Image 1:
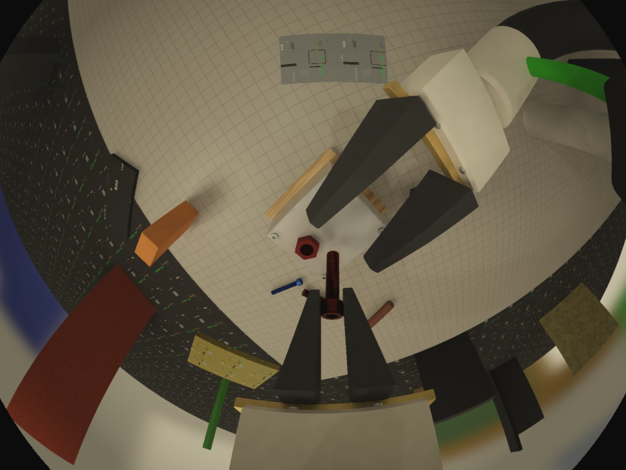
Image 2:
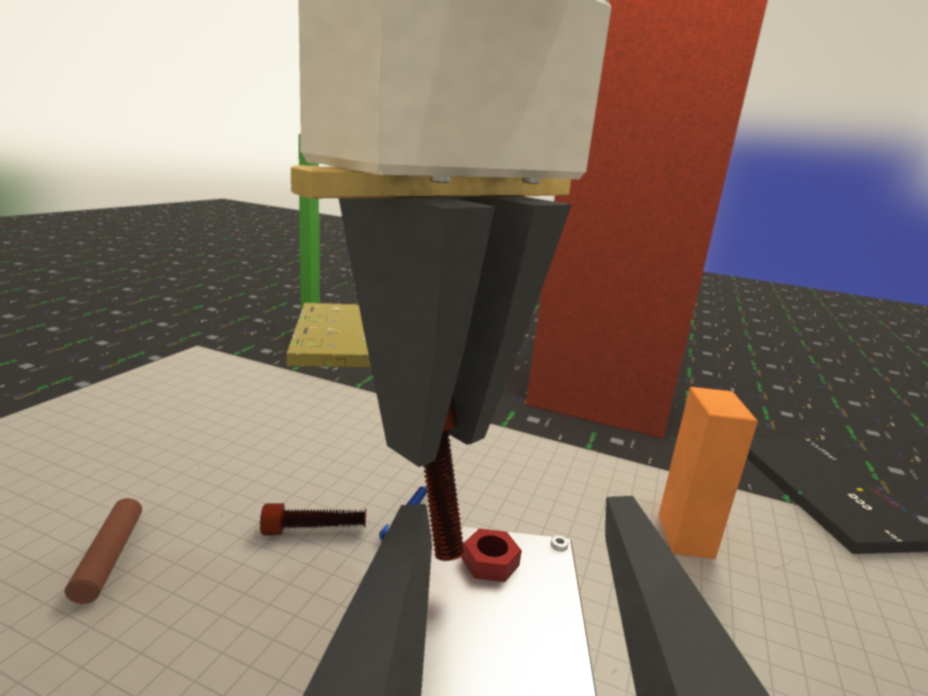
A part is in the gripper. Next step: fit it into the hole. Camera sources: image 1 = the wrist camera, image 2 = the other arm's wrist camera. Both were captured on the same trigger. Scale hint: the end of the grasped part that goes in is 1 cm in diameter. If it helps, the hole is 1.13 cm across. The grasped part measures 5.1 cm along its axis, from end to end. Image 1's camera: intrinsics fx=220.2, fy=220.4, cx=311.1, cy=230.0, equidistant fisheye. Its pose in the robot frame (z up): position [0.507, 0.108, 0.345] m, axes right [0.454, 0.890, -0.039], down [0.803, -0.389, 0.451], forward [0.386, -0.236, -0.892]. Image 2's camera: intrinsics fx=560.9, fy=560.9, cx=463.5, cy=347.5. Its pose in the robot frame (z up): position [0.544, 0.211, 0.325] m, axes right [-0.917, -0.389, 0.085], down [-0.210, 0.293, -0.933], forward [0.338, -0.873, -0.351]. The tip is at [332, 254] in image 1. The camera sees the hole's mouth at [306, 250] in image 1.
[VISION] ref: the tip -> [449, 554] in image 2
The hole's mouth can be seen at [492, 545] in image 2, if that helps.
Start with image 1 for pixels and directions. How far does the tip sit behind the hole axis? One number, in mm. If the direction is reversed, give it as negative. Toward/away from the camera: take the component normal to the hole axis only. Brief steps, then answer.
Image 1: tip at [332, 254], hole at [306, 250]
Image 2: tip at [449, 554], hole at [492, 545]
Let g be the gap along the axis, d the offset away from image 1's camera, and s the offset to the right in image 1
s ≈ 20.8 mm
In image 1 it looks 1.0 mm out along the axis: 0.53 g + 0.84 d - 0.09 s = 1.0
In image 2 it looks -4.7 mm out along the axis: 0.77 g + 0.43 d - 0.47 s = -4.7
Solving: g = 7.2 mm, d = -1.1 mm
=> -1.1
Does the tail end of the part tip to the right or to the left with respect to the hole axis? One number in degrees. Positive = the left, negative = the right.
2
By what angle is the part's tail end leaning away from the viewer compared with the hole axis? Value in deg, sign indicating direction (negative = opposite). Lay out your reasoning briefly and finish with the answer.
Tip at [332, 254]
50 mm back along its center line: [331, 314]
If it were straight, that would be at [336, 299]
The difference has a component of 19.1 px away from the viewer
At about 1.08 px/mm, that's 19.1 / 1.08 = 17.7 mm
Its tail end leans asin(17.7 / 50) = 21° that way, so its tip points toward the viewer
=> 21
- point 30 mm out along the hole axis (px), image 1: [304, 272]
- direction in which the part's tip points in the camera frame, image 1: [0.07, -0.74, 0.67]
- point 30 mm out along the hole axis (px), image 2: [501, 472]
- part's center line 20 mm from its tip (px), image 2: [441, 494]
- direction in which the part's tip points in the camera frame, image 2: [0.12, 0.99, 0.06]
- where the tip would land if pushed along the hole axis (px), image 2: [448, 572]
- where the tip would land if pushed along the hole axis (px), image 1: [332, 249]
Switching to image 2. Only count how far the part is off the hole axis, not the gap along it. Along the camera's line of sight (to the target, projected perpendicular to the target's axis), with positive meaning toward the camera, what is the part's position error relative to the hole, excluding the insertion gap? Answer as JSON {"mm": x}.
{"mm": 15.6}
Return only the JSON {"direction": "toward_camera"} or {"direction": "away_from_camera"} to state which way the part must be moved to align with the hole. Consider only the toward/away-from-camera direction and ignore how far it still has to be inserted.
{"direction": "away_from_camera"}
